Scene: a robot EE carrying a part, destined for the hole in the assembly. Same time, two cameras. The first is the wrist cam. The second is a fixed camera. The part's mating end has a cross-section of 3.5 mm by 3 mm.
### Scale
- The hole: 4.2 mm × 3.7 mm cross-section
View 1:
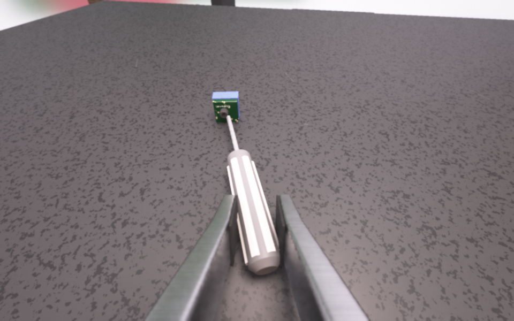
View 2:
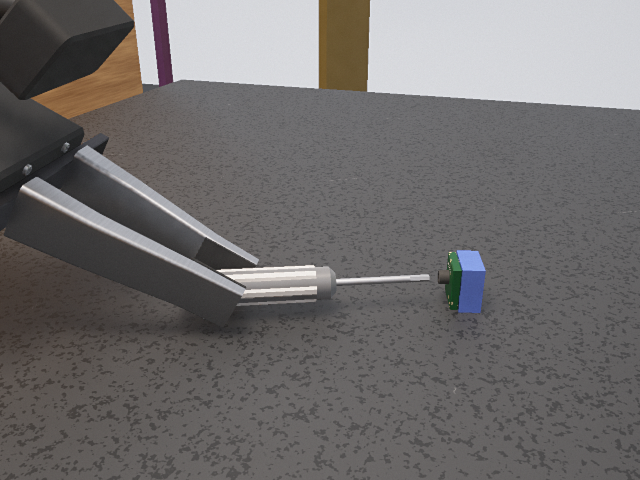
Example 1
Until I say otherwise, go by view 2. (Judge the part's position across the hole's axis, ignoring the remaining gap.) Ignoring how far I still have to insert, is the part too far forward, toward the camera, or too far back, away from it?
It's too far forward.
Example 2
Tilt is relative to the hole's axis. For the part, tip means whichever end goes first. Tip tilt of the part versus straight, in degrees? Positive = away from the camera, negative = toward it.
+9°
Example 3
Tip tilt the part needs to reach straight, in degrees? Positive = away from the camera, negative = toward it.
-9°
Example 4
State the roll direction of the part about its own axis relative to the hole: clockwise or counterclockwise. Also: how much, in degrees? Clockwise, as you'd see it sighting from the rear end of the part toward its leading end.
Can't tell exactly from this view: somewhere between 13° clockwise and 49° counterclockwise. A closer look or another angle would help.
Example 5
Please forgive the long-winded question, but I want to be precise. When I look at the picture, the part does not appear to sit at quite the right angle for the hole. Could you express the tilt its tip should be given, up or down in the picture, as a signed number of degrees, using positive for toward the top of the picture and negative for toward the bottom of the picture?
-4°
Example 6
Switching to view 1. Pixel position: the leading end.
[228, 116]
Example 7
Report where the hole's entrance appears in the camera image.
[223, 115]
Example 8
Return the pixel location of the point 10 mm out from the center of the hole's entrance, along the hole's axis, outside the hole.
[223, 121]
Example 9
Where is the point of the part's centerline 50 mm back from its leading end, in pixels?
[238, 157]
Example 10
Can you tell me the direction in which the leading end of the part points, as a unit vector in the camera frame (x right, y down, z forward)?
[-0.23, -0.70, 0.67]
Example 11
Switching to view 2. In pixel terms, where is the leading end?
[428, 277]
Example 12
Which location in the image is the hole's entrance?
[438, 276]
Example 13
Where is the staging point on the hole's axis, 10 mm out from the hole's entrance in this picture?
[418, 276]
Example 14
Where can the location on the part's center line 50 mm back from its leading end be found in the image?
[330, 282]
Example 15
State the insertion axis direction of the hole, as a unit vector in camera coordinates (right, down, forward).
[1.00, 0.03, -0.06]
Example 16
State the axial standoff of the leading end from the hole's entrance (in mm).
5.3 mm
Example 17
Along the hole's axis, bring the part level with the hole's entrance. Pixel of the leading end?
[439, 278]
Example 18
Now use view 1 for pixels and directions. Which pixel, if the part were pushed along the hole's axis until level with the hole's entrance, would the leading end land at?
[228, 113]
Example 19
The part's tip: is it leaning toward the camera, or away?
away
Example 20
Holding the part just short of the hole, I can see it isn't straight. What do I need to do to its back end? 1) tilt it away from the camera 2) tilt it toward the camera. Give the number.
1
